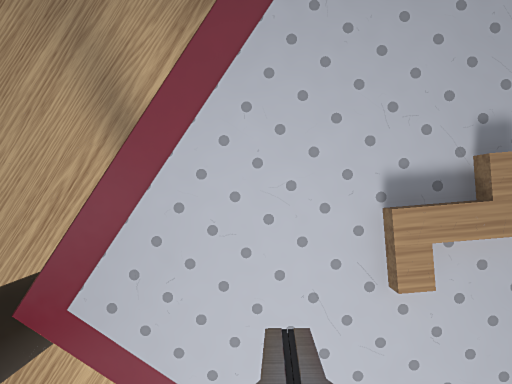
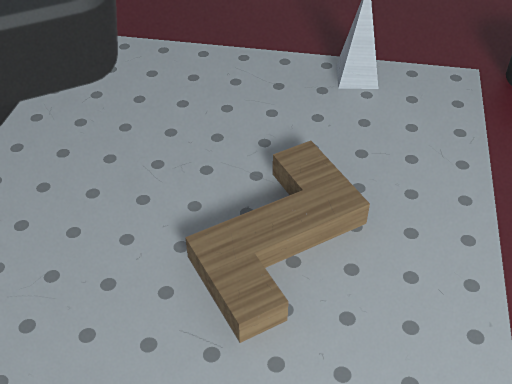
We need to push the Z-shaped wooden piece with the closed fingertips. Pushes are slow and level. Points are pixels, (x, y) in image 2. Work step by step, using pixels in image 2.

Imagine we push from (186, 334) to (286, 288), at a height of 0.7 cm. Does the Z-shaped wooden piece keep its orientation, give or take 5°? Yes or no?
Center of mass: (279, 230)
Looking along the push, its line passes 3.9 cm right of the center of mass.
Pushing on the right turns it counterclockwise.
Answer: No
